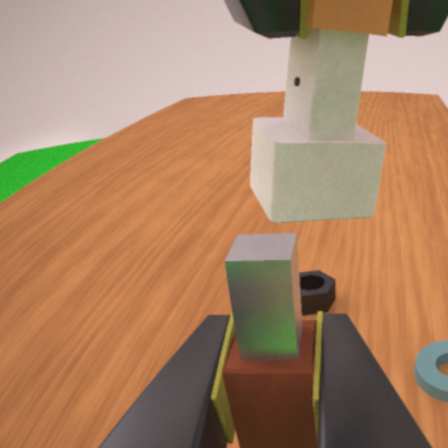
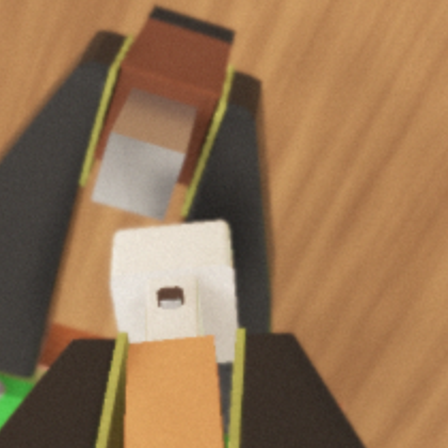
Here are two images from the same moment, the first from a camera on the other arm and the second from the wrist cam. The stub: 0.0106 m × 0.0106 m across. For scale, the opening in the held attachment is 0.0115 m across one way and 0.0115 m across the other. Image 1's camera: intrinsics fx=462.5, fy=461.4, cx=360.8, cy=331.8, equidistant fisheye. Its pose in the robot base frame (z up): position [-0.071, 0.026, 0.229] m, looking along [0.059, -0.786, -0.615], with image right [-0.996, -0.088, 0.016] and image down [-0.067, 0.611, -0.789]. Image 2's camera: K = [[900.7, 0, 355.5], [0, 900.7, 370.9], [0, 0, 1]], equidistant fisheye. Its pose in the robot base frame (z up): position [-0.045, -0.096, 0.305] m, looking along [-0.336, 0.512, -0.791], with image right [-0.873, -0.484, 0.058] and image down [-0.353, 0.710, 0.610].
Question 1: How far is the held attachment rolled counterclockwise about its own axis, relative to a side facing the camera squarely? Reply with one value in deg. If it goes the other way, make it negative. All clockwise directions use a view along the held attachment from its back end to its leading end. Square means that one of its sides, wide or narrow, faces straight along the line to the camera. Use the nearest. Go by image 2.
5
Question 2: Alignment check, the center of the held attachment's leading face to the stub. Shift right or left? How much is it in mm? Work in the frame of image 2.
8.4 mm left
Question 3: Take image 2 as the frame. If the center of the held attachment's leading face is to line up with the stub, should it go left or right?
Left
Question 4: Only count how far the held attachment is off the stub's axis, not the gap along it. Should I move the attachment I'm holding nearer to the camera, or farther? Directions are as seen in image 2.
I should move it nearer.
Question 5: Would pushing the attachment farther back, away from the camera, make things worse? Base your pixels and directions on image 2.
Yes
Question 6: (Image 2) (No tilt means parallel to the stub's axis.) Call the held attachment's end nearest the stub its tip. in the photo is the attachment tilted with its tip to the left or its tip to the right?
left
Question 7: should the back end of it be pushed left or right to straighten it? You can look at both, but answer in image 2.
left
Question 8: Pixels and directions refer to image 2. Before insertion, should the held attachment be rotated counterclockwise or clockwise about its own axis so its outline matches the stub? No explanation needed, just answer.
Clockwise
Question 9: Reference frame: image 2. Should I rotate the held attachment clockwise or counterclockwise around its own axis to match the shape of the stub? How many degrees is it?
22 degrees clockwise
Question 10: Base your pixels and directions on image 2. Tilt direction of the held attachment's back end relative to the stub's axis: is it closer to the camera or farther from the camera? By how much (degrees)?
3 degrees farther
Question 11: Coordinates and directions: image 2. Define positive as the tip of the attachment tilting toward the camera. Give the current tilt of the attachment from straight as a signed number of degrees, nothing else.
3
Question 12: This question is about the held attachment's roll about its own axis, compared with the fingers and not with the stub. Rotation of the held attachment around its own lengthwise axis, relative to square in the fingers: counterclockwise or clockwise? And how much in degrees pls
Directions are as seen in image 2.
0 degrees
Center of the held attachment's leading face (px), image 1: [309, 200]
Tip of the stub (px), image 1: [262, 246]
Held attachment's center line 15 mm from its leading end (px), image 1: [319, 97]
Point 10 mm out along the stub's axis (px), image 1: [257, 189]
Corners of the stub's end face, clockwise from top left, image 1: [237, 234], [296, 233], [290, 259], [224, 261]
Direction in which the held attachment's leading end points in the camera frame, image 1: [-0.13, 0.79, 0.60]
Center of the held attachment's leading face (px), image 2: [176, 272]
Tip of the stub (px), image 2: [137, 177]
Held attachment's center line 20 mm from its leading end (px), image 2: [178, 368]
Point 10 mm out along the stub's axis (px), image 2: [126, 208]
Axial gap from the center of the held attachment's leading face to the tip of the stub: 10.3 mm
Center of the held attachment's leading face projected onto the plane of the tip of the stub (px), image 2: [183, 237]
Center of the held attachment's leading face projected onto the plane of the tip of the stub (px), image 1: [311, 263]
